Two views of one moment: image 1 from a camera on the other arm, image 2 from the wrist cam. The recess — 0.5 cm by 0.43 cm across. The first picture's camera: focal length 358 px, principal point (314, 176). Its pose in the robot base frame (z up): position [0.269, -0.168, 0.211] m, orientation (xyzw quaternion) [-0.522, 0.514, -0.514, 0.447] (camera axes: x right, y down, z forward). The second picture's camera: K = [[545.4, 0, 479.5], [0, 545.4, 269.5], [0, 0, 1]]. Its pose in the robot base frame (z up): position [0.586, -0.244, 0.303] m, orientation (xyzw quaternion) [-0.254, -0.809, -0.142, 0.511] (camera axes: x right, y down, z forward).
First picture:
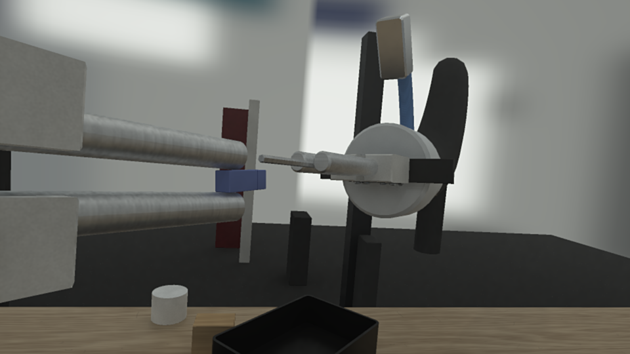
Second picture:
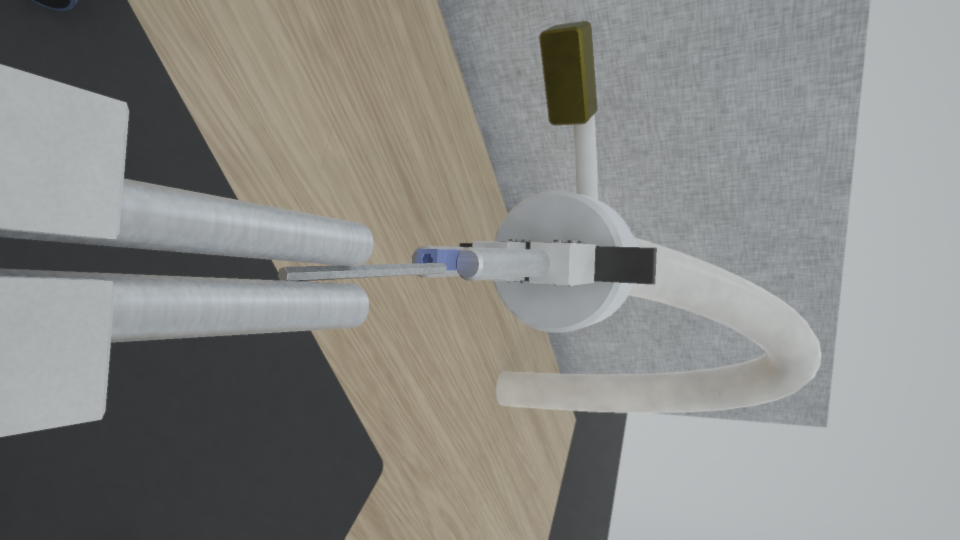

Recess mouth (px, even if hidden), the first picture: (258, 179)
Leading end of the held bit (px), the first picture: (261, 158)
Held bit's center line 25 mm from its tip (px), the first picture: (289, 161)
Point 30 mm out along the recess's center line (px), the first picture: (293, 177)
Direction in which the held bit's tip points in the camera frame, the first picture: [-0.48, -0.03, -0.88]
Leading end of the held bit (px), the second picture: (442, 268)
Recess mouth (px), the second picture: (426, 259)
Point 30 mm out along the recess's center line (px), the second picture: (379, 260)
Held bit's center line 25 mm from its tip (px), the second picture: (400, 269)
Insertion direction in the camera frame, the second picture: [0.43, -0.02, 0.90]
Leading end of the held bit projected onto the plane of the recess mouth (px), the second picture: (449, 268)
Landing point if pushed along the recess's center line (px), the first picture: (254, 158)
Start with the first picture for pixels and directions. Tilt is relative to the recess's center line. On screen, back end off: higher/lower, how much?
Lower, 3°
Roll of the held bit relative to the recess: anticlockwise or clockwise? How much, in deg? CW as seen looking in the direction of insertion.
Anticlockwise, 17°
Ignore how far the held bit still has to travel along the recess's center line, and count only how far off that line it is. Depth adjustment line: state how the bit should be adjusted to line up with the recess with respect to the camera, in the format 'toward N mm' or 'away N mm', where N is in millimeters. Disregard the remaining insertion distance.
toward 2 mm
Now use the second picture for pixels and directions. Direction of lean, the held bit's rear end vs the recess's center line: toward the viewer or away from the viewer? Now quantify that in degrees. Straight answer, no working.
Away, 3°
